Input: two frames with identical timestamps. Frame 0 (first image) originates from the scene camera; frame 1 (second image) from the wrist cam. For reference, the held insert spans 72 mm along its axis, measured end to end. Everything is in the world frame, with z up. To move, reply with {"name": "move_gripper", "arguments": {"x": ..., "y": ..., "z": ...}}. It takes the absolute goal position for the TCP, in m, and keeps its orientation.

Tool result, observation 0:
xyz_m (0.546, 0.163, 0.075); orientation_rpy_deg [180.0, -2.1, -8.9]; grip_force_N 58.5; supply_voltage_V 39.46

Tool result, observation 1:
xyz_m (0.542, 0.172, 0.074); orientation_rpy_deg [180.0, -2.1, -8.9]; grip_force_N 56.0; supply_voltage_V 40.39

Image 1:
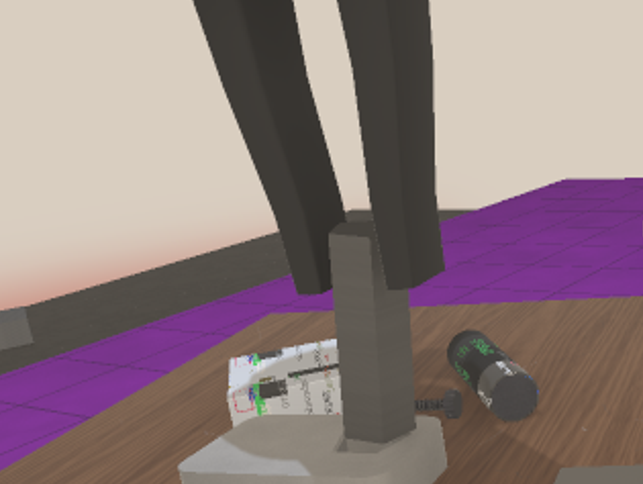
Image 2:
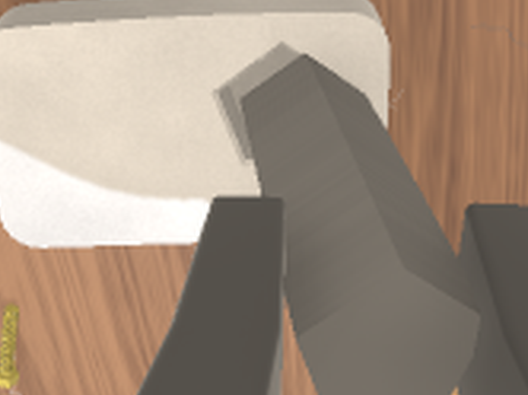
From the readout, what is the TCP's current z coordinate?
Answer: 0.074
